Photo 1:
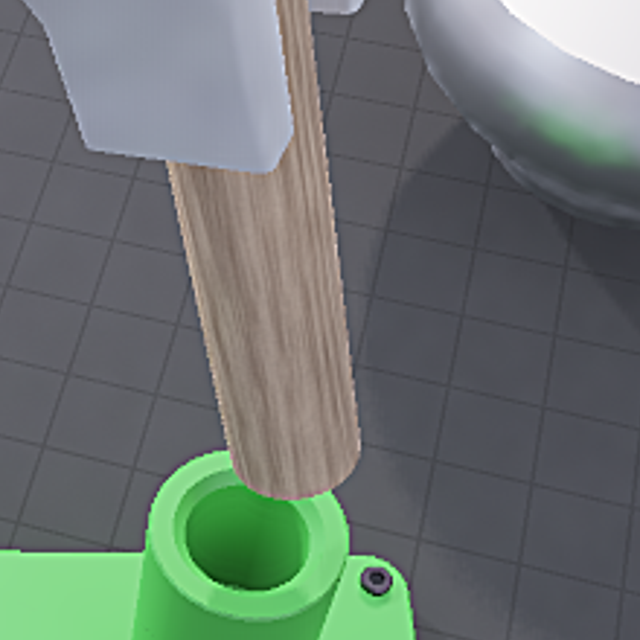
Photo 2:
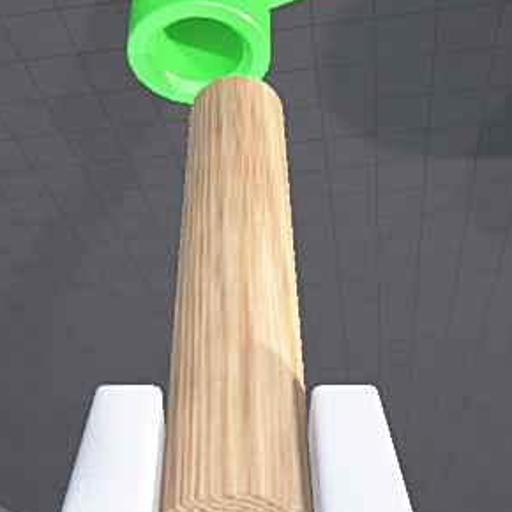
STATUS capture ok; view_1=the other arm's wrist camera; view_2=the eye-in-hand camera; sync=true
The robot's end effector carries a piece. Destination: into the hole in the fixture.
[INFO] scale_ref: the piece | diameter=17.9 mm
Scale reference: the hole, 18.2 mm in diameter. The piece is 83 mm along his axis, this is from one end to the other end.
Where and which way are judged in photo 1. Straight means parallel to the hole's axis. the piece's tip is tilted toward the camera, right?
yes
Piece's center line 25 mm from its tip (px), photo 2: (236, 198)
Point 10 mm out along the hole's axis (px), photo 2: (197, 94)
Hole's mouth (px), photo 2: (198, 57)
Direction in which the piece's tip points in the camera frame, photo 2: [0.00, -0.67, 0.74]
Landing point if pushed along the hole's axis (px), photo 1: (281, 496)
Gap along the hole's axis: 13 mm

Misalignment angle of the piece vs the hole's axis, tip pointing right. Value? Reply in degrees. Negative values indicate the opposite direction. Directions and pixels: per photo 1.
15
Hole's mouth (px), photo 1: (248, 531)
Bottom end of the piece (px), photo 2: (236, 114)
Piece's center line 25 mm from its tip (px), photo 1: (274, 331)
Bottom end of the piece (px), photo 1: (294, 448)

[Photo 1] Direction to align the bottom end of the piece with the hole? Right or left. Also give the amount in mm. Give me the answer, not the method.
3 mm left

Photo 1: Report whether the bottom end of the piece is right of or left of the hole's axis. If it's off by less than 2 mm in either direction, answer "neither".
Right
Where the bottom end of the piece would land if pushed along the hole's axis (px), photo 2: (236, 65)

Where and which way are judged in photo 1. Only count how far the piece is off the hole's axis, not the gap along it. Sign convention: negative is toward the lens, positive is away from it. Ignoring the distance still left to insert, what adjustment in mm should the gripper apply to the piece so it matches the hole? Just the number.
-7

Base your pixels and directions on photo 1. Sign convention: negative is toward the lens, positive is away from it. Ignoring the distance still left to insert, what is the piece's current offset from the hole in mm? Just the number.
7
